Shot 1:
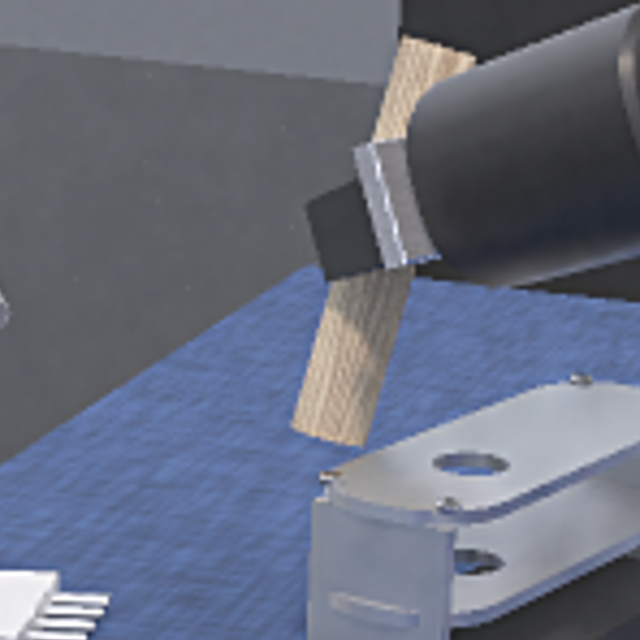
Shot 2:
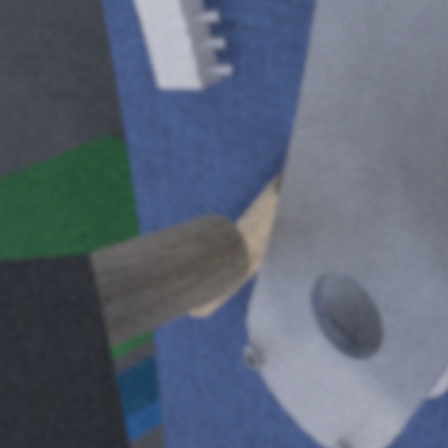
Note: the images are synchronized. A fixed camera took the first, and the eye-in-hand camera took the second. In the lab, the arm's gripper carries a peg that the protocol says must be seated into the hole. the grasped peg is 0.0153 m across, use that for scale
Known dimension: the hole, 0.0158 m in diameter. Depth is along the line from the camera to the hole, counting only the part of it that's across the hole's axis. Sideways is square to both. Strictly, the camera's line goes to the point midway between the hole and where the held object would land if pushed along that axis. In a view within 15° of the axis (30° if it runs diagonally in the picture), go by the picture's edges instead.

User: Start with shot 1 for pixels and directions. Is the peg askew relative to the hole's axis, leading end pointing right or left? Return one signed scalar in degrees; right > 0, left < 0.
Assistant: -13

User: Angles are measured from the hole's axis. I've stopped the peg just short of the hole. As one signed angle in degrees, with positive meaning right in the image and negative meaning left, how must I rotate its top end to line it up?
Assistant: -13°

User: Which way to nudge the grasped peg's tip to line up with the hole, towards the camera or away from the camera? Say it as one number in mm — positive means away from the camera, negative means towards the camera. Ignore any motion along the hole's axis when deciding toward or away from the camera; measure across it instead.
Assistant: -7.9

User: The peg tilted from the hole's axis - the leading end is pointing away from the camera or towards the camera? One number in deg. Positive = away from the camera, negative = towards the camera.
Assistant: -11

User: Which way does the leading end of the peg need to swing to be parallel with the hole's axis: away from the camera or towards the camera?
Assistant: Away

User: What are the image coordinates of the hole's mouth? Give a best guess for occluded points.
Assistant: [471, 464]

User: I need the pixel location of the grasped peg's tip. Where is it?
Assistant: [328, 436]

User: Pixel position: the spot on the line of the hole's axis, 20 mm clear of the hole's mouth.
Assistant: [476, 368]

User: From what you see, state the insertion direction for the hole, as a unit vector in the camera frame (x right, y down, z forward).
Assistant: [-0.08, 0.97, 0.21]

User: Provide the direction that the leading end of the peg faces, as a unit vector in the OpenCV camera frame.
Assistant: [-0.27, 0.96, -0.02]

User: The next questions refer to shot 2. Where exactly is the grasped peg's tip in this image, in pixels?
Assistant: [217, 254]

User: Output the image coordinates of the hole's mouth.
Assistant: [345, 317]

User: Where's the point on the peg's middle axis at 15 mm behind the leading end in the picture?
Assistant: [163, 276]

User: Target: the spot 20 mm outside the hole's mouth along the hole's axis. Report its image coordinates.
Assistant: [256, 380]

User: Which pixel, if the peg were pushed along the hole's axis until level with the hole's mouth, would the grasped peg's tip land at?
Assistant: [227, 249]

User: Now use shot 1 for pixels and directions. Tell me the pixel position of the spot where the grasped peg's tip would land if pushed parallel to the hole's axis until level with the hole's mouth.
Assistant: [327, 447]

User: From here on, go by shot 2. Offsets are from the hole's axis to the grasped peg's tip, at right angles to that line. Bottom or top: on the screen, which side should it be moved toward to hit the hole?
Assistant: bottom

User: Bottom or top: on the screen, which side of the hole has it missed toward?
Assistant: top

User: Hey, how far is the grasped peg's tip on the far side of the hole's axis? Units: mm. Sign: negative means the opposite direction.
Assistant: 20.8
